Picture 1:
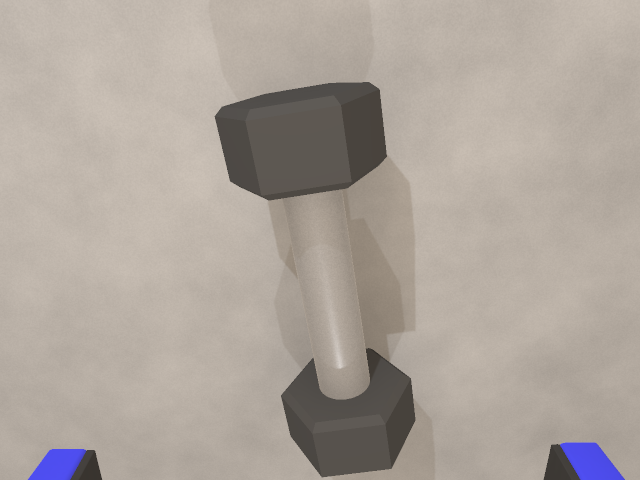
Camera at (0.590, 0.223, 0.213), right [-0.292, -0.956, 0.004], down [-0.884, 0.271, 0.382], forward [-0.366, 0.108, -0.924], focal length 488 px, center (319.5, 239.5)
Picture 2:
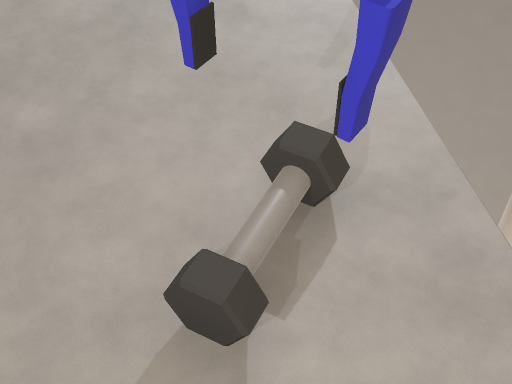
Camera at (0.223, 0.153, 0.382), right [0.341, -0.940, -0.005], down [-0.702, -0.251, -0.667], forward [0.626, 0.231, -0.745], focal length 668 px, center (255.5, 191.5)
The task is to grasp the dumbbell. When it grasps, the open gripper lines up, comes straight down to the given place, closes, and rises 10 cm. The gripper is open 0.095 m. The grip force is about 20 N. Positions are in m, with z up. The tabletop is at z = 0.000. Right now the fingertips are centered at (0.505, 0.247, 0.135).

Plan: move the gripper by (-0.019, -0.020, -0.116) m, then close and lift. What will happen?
It's held firmly, and lifts cleanly.

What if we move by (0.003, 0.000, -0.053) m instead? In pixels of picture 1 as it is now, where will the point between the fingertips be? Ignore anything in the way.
(319, 334)

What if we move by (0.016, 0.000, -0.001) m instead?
(300, 422)

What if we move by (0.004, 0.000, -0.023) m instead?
(318, 393)

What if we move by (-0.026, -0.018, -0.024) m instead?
(412, 459)

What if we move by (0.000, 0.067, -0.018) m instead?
(83, 476)
